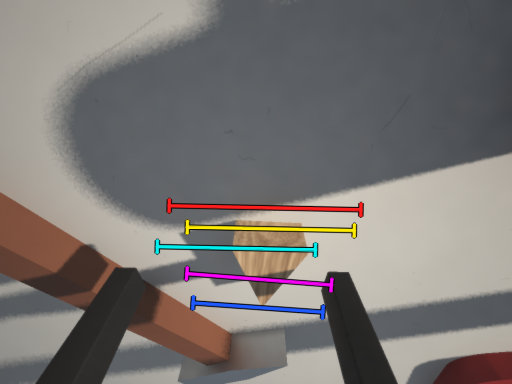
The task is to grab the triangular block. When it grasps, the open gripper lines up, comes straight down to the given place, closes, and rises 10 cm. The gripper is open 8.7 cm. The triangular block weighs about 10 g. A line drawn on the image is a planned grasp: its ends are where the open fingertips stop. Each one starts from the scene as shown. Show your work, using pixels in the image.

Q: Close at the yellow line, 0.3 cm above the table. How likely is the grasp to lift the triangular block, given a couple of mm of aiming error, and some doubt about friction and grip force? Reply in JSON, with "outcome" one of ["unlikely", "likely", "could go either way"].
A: Open fingertips: (187, 227) and (354, 230)
Way in: clear.
The fingers overlap it by 1.7 cm from their tips.
Width at the pads: 3.3 cm
Once gripped, the pads press on it head-on.
Weight: about 10 g
Center of mass: (266, 257), 1.4 cm horizontally from the middle of where it's gripped
The pads can hold that.
Answer: {"outcome": "likely"}

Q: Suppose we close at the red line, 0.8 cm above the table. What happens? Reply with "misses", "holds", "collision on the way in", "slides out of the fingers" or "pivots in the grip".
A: Open fingertips: (169, 205) and (360, 209)
Way in: clear.
Between the pads: nothing. They close 0.7 cm to the side of it.
Answer: misses

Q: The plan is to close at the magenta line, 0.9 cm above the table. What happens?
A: Open fingertips: (186, 273) and (331, 285)
Way in: clear.
The fingers overlap it by 1.1 cm from their tips.
Width at the pads: 1.2 cm
Once gripped, the pads press on it about 20° from head-on.
Weight: about 10 g
Center of mass: (266, 257), 2.1 cm horizontally from the middle of where it's gripped
The pads can hold that.
Answer: It's held firmly, and lifts cleanly.

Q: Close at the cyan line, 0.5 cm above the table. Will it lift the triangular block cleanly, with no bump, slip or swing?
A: Open fingertips: (157, 246) and (315, 249)
Way in: clear.
The fingers overlap it by 1.5 cm from their tips.
Width at the pads: 3.0 cm
Once gripped, the pads press on it about 20° from head-on.
Weight: about 10 g
Center of mass: (266, 257), 0.1 cm horizontally from the middle of where it's gripped
The pads can hold that.
Answer: Yes
